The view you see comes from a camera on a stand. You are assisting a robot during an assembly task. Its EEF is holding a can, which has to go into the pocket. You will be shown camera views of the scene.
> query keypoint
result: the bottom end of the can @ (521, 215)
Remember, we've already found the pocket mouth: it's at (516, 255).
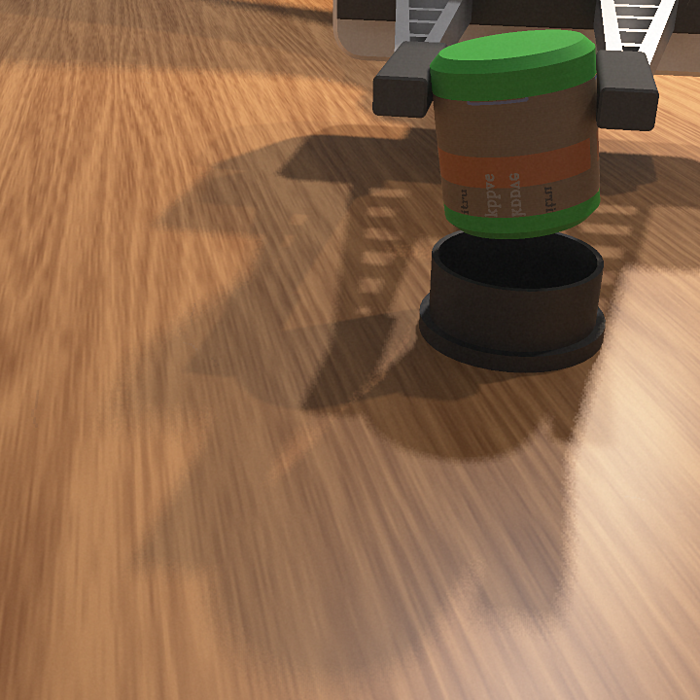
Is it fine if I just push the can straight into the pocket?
Not yet. Tilt the can's upper end 9° right, pivoting on its bottom. Shift the can 3.3 mm towards the camera. Then guide it straight in.
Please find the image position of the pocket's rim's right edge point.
(597, 262)
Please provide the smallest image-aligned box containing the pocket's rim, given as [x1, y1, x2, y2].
[438, 227, 597, 288]
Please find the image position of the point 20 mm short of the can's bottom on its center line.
(515, 119)
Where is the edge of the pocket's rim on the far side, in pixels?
(519, 227)
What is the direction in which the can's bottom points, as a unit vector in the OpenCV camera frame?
[0.14, 0.89, 0.43]
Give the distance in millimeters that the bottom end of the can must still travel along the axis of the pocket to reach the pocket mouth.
7.7 mm
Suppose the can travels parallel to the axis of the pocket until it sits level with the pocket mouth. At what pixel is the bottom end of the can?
(518, 249)
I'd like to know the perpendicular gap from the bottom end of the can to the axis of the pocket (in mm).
3.3
